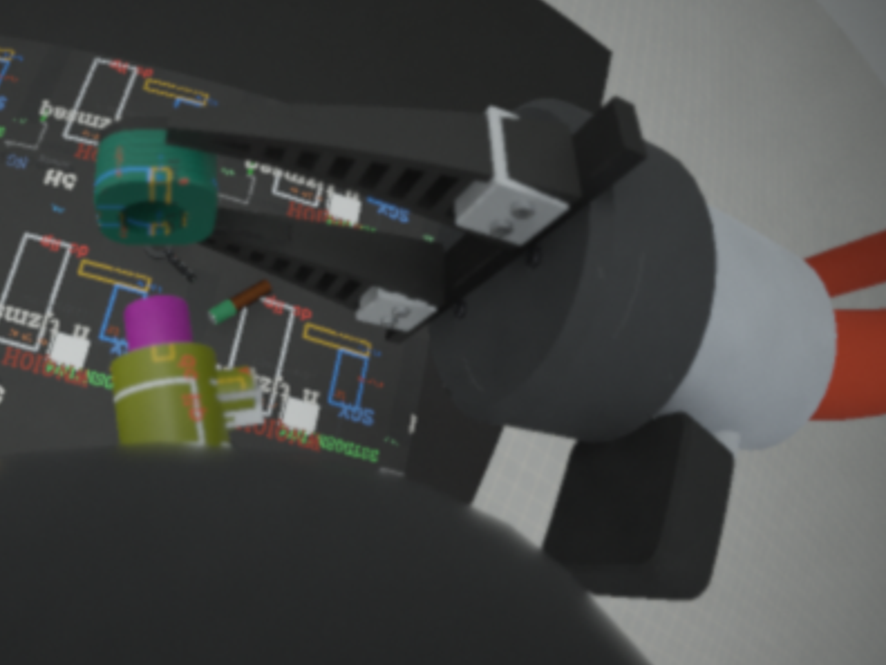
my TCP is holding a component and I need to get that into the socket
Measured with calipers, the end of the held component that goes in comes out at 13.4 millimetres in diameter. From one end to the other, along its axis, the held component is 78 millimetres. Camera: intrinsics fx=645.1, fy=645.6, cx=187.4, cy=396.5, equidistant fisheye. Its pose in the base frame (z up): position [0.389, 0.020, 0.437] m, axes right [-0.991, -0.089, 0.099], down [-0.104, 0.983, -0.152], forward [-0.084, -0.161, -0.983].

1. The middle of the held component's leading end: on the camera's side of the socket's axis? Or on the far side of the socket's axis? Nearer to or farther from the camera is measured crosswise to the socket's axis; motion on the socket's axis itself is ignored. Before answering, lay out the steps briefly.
Leading end at [155, 307], socket at [152, 218]
Gap along the axis ≈ 19.4 mm
Pushed straight in, it lands at [156, 226]
Its miss has a component of 8.1 px away from the camera
Scale that way ≈ 2.22 px/mm
Offset = 8.1 / 2.22 = 3.6 mm
Answer: far side
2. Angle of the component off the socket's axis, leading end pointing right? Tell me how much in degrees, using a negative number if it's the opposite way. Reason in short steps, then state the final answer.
Leading end at [155, 307]
20 mm back along its center line: [168, 400]
If it were straight, that would be at [154, 401]
The difference has a component of 13.6 px right
At about 4.99 px/mm, that's 13.6 / 4.99 = 2.7 mm
Its back end leans asin(2.7 / 20) = 8° that way, so its leading end points left
Answer: -8
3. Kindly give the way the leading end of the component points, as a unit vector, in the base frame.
[0.22, -0.97, -0.10]
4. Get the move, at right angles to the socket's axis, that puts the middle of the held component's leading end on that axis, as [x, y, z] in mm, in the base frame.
[1.0, -0.2, 3.6]
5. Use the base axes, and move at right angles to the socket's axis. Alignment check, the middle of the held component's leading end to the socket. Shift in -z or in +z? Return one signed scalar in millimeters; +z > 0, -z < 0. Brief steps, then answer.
Move right ≈ -0.8 mm, along [-0.99, -0.09, 0.05]
Move away from the camera ≈ -3.6 mm, along [-0.05, 0.08, -1.00]
z: -0.8 × 0.05 + -3.6 × -1.0 = 3.6 mm
Answer: 3.6
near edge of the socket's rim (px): [153, 200]
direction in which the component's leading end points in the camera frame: [-0.14, -0.96, 0.23]
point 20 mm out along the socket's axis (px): [151, 304]
